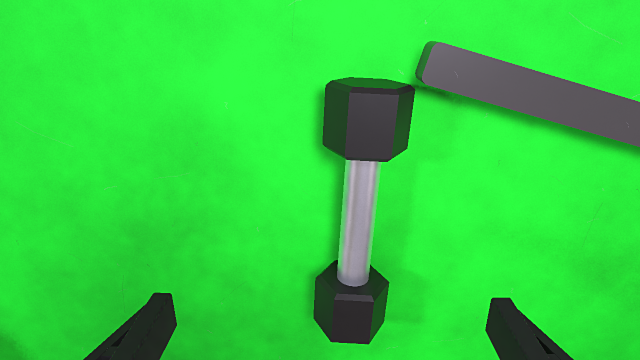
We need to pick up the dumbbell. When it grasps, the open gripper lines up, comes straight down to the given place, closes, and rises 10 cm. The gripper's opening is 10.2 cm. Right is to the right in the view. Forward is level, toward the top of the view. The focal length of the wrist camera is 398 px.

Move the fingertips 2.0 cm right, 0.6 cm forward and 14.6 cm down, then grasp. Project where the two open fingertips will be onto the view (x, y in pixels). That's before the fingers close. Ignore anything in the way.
[284, 154] and [438, 155]

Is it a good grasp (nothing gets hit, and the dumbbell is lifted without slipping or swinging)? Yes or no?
No

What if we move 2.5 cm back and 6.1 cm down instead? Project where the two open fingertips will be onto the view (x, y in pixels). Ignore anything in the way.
[226, 267] and [434, 269]

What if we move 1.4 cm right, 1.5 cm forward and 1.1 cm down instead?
[220, 253] and [523, 256]

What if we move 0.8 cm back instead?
[178, 328] and [483, 333]

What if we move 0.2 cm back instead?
[175, 313] and [486, 318]

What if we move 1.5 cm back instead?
[181, 345] and [480, 350]

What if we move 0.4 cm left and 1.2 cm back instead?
[168, 336] and [470, 341]
